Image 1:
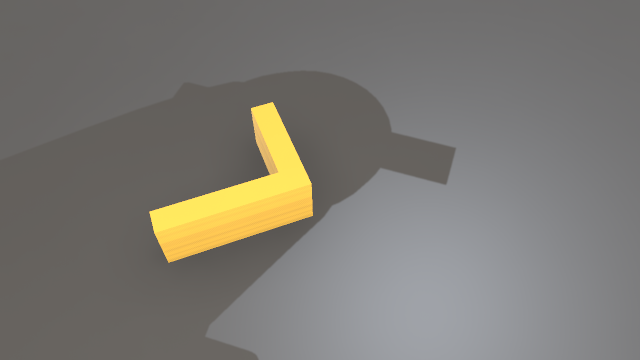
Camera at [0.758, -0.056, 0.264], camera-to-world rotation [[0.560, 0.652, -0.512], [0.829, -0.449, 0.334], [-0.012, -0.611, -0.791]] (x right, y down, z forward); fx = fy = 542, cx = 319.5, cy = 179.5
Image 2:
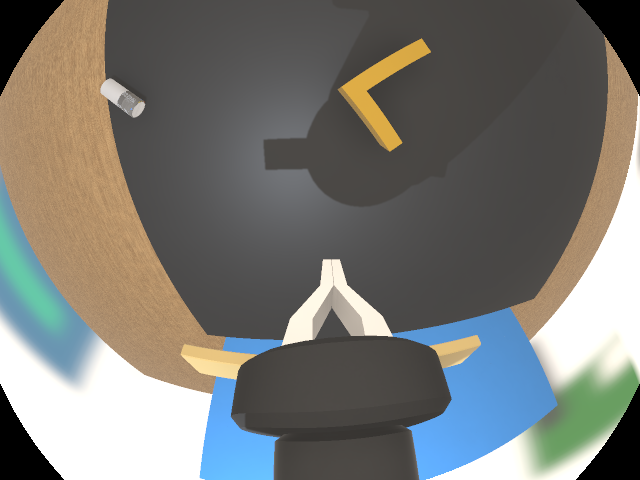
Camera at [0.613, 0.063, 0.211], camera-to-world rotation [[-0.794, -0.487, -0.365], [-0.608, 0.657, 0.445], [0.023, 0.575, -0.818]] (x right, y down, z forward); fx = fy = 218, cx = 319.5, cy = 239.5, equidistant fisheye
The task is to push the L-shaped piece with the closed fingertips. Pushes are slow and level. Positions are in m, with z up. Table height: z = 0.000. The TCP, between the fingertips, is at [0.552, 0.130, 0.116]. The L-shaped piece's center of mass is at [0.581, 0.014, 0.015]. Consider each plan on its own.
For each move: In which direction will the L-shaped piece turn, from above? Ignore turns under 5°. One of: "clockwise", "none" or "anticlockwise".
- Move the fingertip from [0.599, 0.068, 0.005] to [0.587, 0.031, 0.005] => none
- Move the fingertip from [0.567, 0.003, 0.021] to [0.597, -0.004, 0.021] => anticlockwise
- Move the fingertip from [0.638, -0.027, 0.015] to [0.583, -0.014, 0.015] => clockwise
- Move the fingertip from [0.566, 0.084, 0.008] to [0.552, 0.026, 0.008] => anticlockwise
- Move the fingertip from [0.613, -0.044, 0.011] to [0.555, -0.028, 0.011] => clockwise
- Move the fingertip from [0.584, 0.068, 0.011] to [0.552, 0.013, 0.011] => anticlockwise
